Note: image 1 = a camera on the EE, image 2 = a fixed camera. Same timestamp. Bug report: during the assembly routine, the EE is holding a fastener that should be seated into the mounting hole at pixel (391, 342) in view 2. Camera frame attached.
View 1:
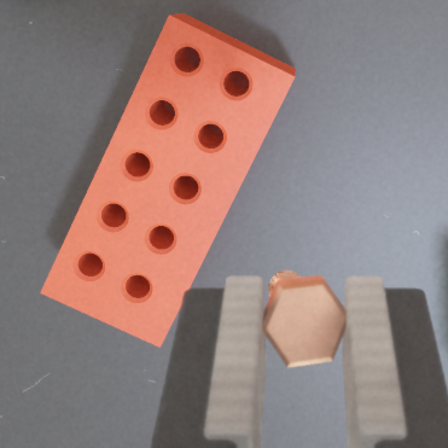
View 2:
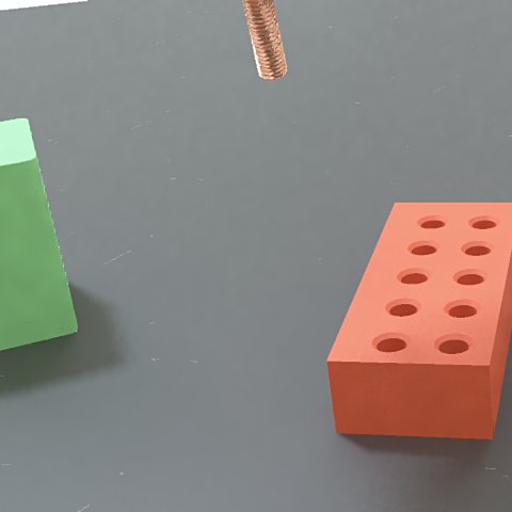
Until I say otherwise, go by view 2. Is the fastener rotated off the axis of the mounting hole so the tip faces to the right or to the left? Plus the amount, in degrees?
right, 3°
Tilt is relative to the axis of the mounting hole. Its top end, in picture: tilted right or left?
left
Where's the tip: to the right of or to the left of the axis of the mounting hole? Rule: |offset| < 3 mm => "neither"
left
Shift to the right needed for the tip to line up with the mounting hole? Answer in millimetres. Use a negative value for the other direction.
+23.9
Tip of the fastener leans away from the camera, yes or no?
Yes
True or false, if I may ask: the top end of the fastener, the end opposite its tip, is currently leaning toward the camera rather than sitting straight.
True
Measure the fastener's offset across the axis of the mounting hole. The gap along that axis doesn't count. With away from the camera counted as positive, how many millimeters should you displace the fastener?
-30.8 mm
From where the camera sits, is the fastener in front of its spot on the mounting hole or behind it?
behind
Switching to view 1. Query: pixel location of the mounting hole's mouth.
[236, 84]
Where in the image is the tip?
[286, 288]
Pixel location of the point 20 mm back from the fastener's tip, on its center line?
[295, 304]
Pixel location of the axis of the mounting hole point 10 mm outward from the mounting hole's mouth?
[232, 88]
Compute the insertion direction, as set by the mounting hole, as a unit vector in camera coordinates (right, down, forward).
[0.00, -0.14, 0.99]
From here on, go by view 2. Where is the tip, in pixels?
[273, 72]
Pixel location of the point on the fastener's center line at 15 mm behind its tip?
[263, 26]
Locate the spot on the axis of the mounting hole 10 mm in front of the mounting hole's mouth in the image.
[388, 311]
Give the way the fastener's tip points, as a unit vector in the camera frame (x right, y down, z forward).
[0.08, 0.68, 0.72]
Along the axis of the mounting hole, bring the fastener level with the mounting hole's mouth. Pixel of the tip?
[304, 299]
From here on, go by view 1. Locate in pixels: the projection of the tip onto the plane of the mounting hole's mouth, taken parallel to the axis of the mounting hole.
[291, 186]
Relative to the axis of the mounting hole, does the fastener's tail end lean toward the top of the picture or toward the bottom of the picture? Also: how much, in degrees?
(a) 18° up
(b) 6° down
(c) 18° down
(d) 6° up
a
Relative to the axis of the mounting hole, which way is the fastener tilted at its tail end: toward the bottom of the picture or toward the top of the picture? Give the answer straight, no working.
up
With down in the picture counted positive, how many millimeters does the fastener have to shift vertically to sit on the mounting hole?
-34.6 mm
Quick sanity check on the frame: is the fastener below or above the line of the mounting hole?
Below
